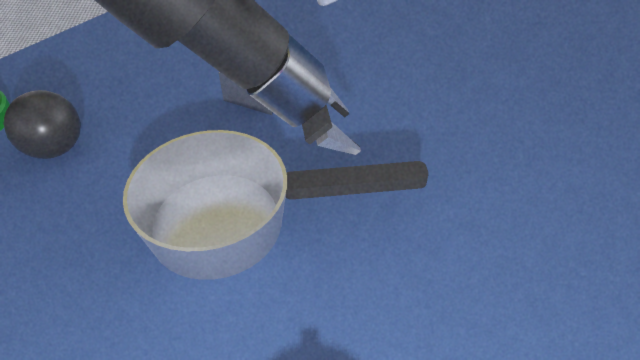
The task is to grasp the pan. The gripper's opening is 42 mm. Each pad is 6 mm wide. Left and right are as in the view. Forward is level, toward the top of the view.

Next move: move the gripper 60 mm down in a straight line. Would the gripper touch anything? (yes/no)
yes
